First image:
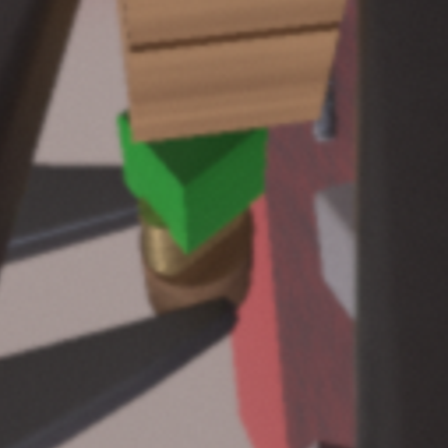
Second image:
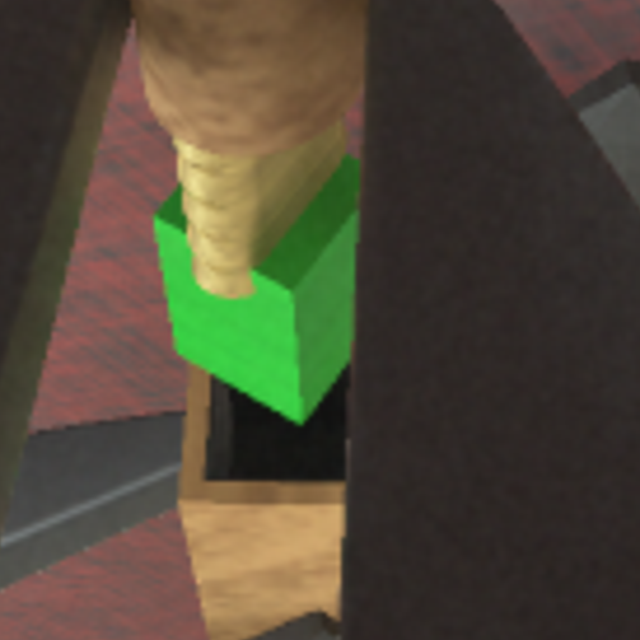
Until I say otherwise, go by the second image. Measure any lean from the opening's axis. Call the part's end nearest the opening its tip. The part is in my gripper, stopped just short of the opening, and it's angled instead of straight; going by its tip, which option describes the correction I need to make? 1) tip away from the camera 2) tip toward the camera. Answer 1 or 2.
1
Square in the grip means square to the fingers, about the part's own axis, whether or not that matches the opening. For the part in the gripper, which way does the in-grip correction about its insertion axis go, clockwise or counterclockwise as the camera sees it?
counterclockwise
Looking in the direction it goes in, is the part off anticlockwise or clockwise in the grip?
clockwise
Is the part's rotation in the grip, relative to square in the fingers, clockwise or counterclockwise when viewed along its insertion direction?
Clockwise
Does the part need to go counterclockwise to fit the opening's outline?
Yes
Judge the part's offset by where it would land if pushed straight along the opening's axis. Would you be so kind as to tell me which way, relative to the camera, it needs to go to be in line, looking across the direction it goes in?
Away from the camera
